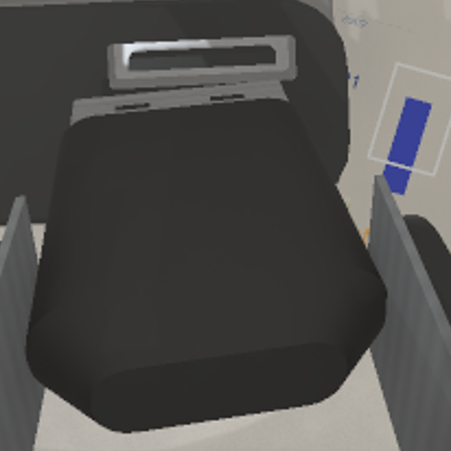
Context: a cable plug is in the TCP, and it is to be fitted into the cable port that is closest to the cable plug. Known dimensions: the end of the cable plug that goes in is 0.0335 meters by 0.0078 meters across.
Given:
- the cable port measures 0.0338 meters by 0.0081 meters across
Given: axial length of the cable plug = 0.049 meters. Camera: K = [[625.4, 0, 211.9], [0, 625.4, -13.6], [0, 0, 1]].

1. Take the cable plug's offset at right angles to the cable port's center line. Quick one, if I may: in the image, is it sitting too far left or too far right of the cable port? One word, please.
left
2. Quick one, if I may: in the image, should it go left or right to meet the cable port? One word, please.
right
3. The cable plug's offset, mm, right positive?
-4 mm
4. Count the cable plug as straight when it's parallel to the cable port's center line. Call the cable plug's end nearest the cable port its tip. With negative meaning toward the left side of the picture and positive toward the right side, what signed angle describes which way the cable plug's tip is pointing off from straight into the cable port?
-6°
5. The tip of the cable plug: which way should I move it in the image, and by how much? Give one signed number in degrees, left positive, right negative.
-6°
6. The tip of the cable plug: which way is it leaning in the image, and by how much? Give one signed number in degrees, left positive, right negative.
6°
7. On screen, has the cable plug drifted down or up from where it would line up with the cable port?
Down
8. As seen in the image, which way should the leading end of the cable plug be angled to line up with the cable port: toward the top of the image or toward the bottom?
bottom
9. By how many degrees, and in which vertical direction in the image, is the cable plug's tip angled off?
17° up
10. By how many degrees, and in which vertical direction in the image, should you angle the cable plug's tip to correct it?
17° down
